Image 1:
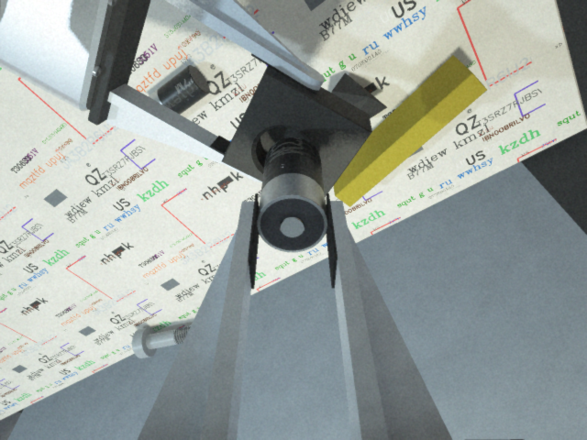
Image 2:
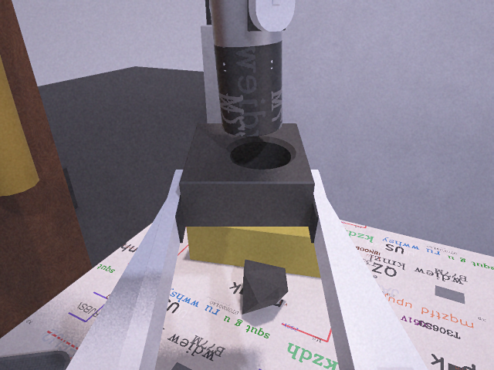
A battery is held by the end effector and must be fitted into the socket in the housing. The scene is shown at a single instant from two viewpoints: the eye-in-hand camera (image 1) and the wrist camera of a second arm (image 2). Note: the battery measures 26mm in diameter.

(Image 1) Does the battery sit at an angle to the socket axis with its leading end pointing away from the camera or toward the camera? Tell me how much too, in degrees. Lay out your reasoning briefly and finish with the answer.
Leading end at (293, 163)
50 mm back along its center line: (292, 225)
If it were straight, that would be at (281, 228)
The difference has a component of 4.1 px toward the camera
At about 2.16 px/mm, that's 4.1 / 2.16 = 1.9 mm
Its tail end leans asin(1.9 / 50) = 2° that way, so its leading end points away from the camera
Final answer: 2 degrees away
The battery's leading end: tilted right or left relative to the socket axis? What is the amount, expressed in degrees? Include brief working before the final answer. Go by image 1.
Leading end at (293, 163)
50 mm back along its center line: (292, 225)
If it were straight, that would be at (281, 228)
The difference has a component of 9.7 px right
At about 2.73 px/mm, that's 9.7 / 2.73 = 3.6 mm
Its tail end leans asin(3.6 / 50) = 4° that way, so its leading end points left
Final answer: 4 degrees left
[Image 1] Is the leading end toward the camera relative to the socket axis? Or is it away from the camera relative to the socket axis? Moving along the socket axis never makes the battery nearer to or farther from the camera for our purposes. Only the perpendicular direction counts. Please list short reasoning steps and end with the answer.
Image 1: leading end at (293, 163), socket at (282, 154)
Image 2: leading end at (252, 125), socket at (260, 151)
Let g be the gap along the axis, d the offset away from image 1's camera, and s the offset to the right in image 1
s ≈ 5.8 mm
In image 1 it looks 2.7 mm out along the axis: 0.47 g + 0.88 d - 0.03 s = 2.7
In image 2 it looks 11.0 mm out along the axis: 0.88 g + 0.16 d + 0.44 s = 11.0
Solving: g = 10.0 mm, d = -2.1 mm
Final answer: Toward
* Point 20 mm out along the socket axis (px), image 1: (277, 175)
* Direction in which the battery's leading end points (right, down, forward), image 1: [0.01, -0.58, 0.82]
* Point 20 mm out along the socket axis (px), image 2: (261, 107)
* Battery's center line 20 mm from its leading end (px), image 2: (249, 78)
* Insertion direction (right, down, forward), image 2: [0.00, 0.83, 0.56]
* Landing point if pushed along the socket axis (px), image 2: (252, 146)
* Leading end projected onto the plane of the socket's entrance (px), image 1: (294, 153)
